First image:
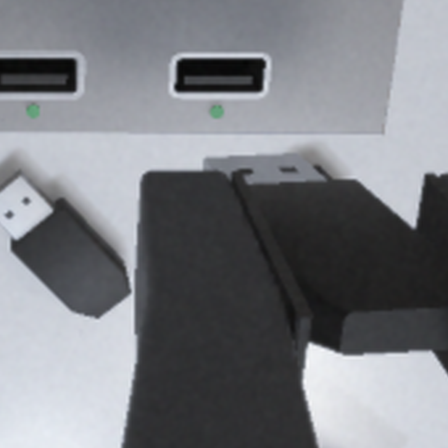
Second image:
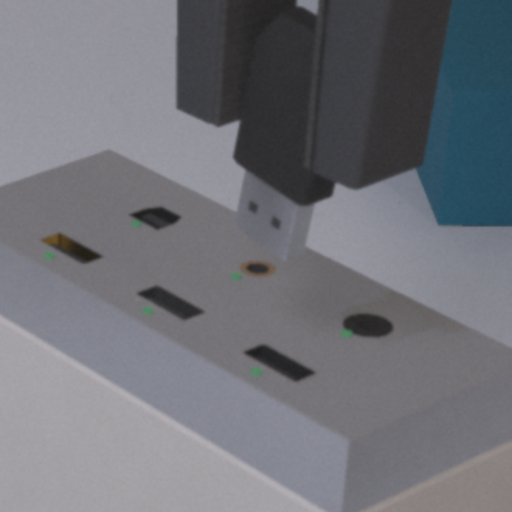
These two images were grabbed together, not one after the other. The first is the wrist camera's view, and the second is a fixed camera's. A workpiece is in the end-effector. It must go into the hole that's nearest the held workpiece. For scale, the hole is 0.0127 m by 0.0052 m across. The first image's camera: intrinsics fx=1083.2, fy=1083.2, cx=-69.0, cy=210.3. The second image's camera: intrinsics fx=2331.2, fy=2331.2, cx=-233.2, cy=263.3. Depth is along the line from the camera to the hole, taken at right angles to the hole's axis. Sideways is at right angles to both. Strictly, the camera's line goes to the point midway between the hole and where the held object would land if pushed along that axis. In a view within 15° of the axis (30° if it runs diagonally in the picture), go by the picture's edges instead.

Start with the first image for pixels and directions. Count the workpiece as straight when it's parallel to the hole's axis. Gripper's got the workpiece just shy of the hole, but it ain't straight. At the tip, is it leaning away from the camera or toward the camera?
Toward
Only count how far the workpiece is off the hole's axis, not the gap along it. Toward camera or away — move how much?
4.4 mm toward the camera.
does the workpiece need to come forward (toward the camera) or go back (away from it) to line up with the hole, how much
forward, 4.4 mm
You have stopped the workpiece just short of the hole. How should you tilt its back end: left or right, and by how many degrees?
Left, 7°
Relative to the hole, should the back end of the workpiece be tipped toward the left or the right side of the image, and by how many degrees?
Toward the left side, 7 degrees
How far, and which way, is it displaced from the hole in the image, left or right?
2.6 mm left
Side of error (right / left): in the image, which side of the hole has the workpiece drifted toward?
Left
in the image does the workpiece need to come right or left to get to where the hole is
right
